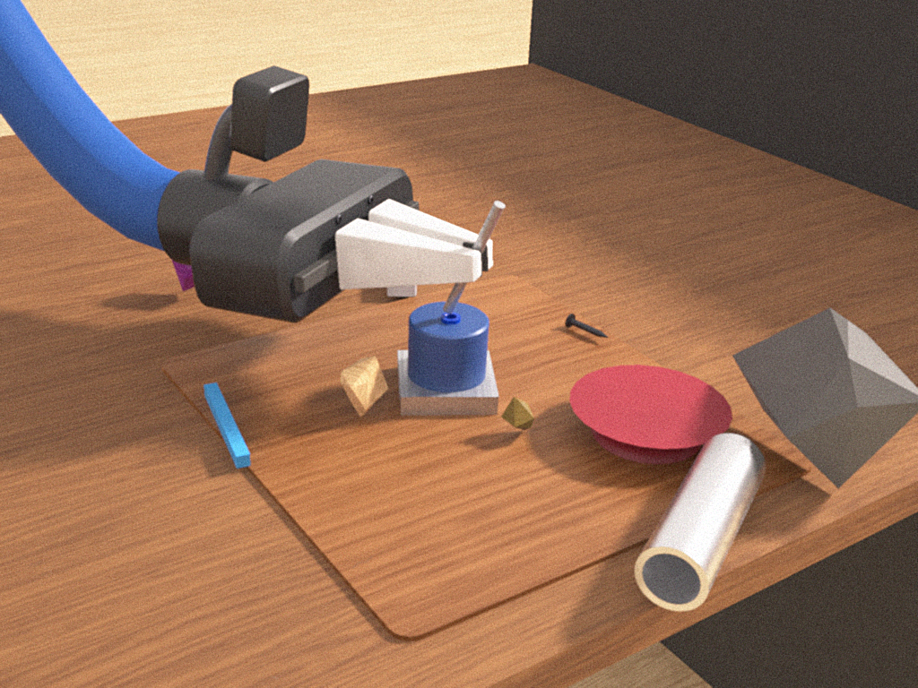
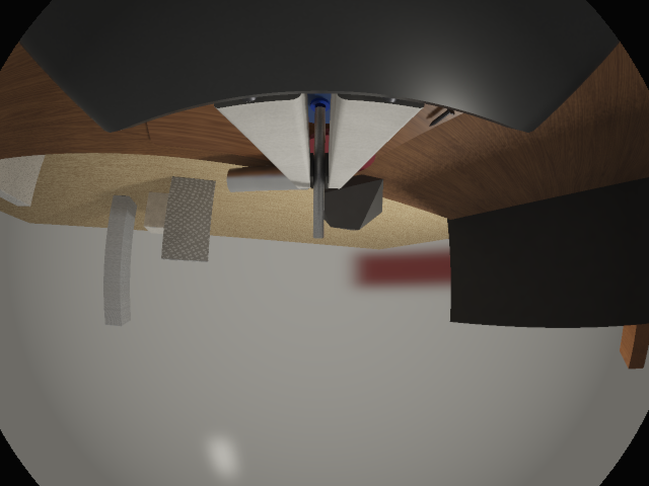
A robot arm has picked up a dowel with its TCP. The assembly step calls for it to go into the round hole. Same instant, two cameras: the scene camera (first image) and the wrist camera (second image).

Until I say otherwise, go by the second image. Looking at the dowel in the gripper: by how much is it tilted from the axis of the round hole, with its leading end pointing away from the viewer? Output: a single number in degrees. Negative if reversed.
-22
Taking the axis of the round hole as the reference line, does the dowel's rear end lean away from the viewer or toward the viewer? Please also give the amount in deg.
away, 22°
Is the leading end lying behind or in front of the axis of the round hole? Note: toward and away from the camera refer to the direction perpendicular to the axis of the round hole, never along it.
in front
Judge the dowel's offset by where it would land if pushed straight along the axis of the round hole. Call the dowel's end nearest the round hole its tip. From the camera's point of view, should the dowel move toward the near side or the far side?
Toward the far side.
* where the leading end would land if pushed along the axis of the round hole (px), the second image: (320, 104)
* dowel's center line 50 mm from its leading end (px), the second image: (318, 196)
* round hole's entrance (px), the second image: (320, 106)
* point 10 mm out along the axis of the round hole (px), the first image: (451, 300)
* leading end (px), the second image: (320, 108)
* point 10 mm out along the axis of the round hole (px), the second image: (320, 119)
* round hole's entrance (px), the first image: (450, 316)
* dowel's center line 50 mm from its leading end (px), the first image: (482, 239)
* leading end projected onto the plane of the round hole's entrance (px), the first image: (447, 315)
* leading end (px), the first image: (447, 310)
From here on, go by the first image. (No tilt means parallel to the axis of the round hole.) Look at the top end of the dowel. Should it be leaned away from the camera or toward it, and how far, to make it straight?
Away from the camera, 10 degrees
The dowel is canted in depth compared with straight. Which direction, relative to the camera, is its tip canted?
Away from the camera
